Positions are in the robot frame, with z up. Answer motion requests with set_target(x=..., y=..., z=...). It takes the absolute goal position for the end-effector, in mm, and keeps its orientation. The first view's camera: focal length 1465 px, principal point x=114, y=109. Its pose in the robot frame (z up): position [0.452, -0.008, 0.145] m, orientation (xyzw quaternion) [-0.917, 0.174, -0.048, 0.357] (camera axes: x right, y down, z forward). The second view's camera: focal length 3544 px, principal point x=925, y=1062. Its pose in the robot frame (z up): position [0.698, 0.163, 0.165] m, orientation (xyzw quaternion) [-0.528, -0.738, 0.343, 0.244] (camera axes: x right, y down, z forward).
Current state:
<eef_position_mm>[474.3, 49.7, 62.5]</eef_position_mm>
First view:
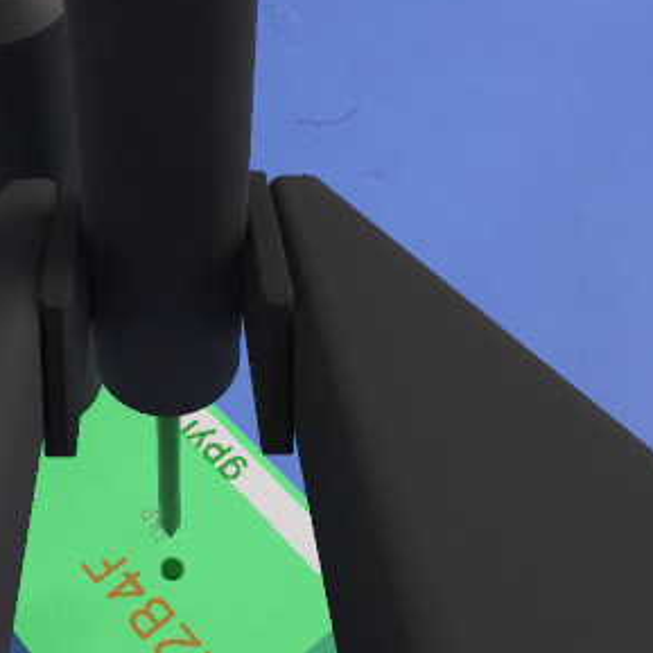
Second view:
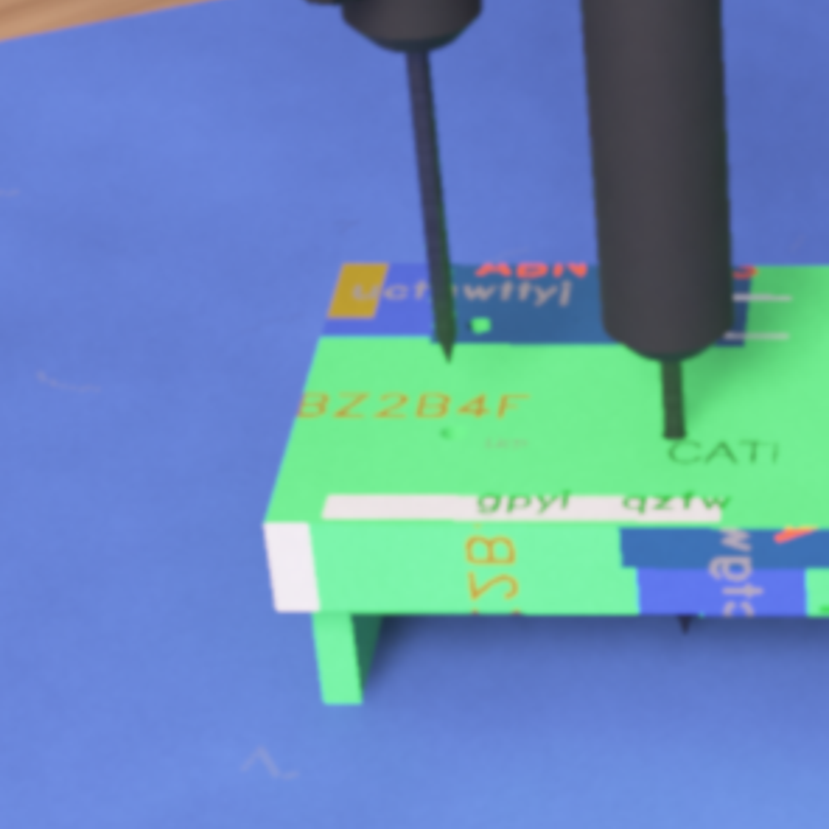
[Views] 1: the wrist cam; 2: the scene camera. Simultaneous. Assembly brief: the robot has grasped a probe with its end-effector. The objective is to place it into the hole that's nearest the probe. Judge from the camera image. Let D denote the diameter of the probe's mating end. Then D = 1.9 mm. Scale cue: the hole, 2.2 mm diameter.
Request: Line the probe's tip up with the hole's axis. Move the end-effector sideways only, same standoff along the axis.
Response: set_target(x=474.4, y=49.6, z=62.5)
